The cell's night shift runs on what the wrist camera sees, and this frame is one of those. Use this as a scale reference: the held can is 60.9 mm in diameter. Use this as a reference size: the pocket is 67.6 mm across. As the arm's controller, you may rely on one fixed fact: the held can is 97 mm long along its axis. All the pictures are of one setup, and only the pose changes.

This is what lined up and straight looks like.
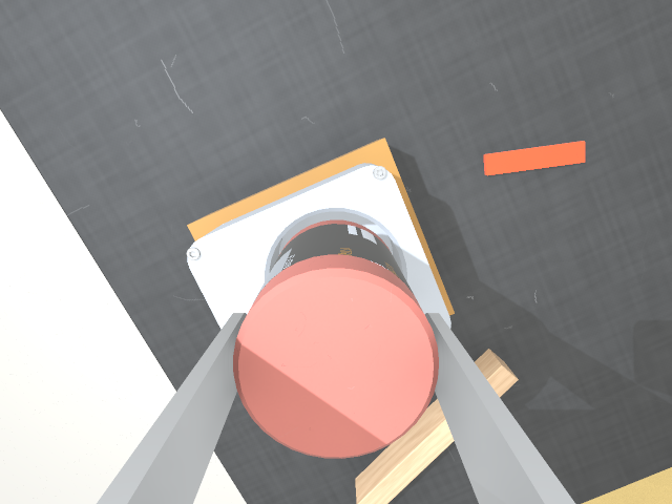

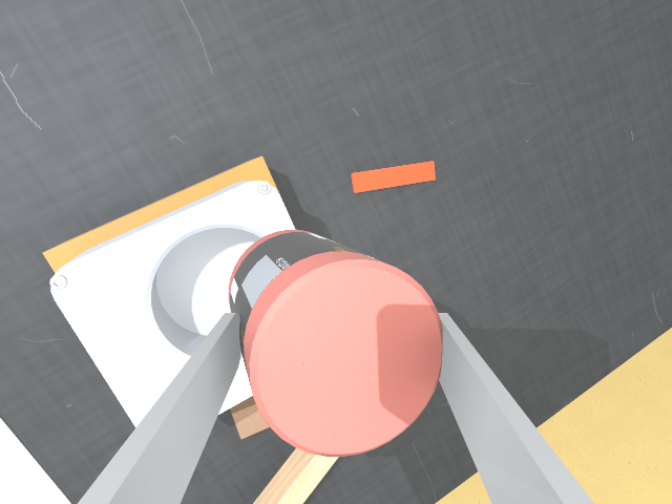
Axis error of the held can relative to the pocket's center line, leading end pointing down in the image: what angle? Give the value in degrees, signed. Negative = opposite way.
0
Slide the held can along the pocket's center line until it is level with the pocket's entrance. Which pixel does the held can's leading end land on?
(288, 287)

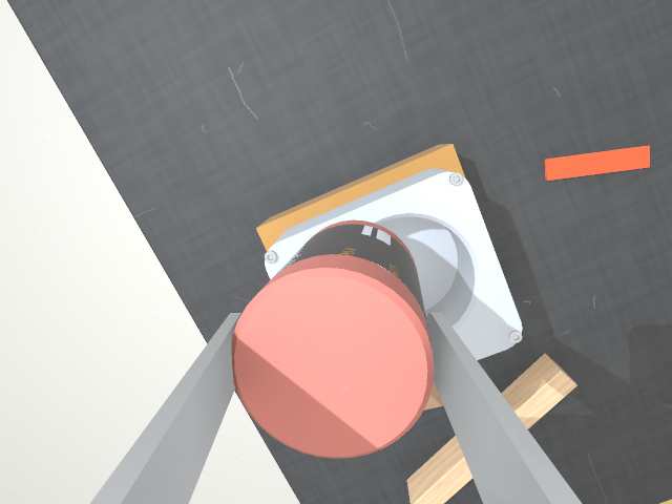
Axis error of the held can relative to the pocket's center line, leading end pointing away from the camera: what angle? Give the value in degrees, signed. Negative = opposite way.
+1
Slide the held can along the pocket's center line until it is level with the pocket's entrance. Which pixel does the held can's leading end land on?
(355, 276)

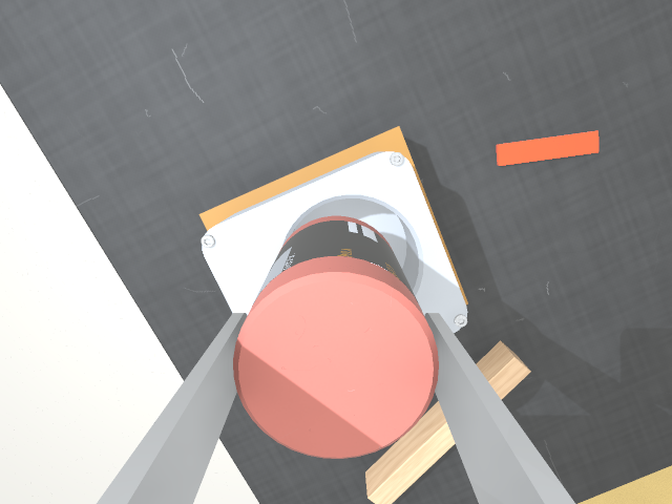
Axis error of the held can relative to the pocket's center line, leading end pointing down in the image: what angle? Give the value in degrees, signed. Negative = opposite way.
-2
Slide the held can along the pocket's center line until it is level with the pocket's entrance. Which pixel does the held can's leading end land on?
(336, 275)

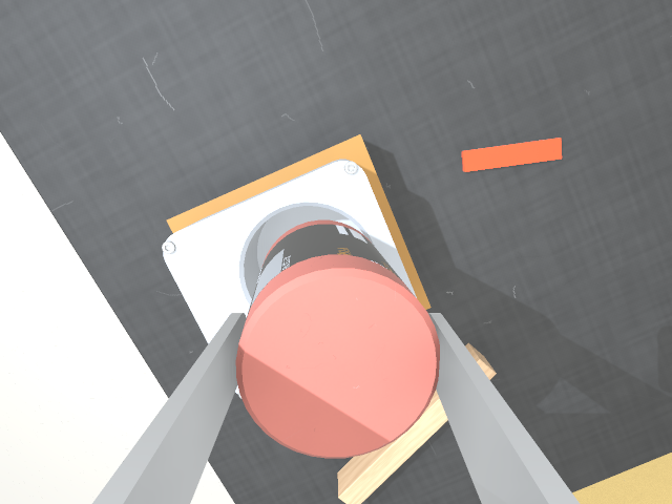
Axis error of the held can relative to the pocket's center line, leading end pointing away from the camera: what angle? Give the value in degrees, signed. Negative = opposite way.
+1
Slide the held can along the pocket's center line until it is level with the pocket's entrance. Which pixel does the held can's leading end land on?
(323, 276)

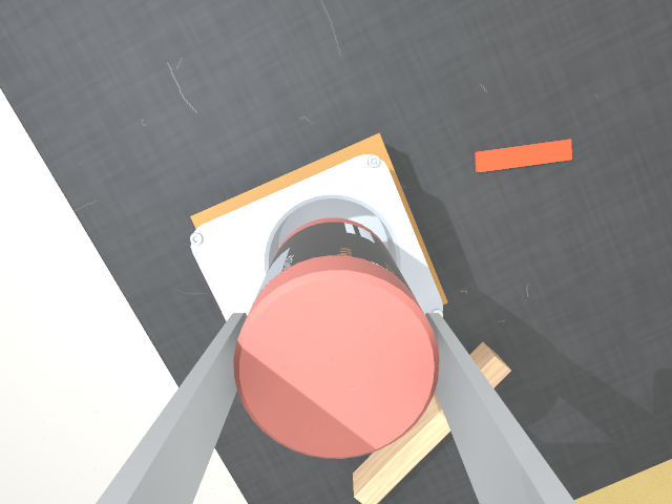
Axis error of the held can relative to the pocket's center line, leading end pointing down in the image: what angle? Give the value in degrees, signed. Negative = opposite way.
-3
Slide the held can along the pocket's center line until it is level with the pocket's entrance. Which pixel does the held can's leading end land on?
(332, 271)
